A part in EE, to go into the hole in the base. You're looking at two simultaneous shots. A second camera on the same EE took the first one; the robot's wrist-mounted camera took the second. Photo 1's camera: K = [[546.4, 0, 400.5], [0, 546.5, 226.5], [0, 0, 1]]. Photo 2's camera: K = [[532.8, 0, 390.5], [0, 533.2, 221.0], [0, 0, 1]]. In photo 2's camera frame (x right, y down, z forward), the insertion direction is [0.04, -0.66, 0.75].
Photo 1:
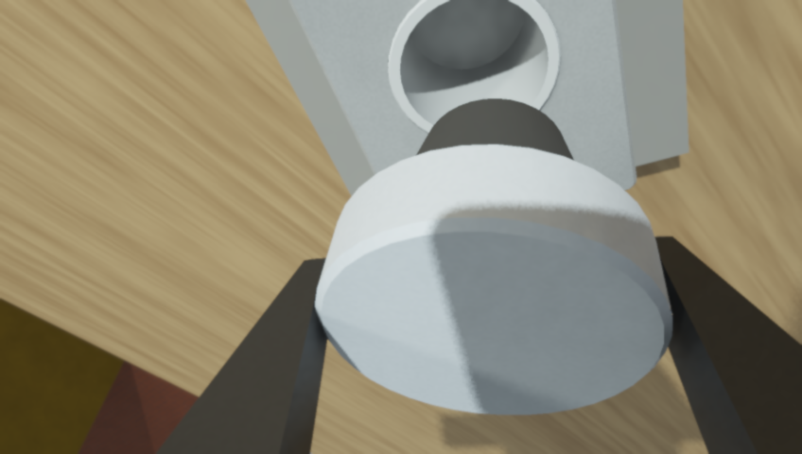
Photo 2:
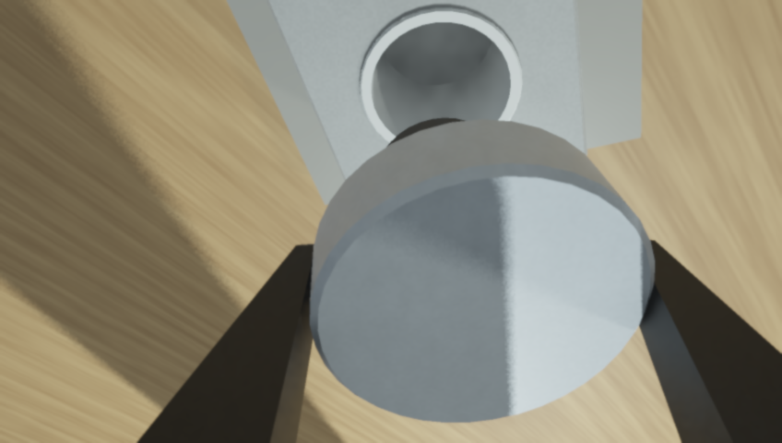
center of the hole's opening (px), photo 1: (473, 70)
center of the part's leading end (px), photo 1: (493, 157)
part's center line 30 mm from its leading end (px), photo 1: (485, 306)
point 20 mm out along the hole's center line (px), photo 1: (480, 117)
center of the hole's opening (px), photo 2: (440, 91)
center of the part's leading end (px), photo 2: (439, 178)
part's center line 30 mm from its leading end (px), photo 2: (475, 291)
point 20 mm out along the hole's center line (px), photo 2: (443, 139)
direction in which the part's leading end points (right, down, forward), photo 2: [-0.08, -0.56, 0.82]
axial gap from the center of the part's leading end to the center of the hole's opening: 33 mm
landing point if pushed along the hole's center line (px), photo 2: (434, 91)
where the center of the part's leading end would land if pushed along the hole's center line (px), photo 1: (479, 70)
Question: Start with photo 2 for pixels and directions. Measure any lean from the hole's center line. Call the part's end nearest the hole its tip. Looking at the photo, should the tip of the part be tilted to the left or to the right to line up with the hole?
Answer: To the right.
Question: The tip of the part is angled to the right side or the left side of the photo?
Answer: It is angled to the left side.
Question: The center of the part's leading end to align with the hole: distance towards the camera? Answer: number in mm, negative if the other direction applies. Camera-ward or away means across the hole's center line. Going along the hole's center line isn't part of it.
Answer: 0
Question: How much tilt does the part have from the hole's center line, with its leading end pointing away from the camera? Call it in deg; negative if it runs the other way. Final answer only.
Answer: 6
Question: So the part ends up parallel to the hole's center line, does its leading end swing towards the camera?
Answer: yes
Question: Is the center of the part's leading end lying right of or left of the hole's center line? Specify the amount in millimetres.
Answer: left, 1 mm
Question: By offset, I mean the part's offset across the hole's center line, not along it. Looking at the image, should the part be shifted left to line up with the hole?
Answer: No
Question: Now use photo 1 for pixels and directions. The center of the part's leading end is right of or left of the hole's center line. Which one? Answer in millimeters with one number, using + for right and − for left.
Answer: 1
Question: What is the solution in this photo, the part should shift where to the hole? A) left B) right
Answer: A
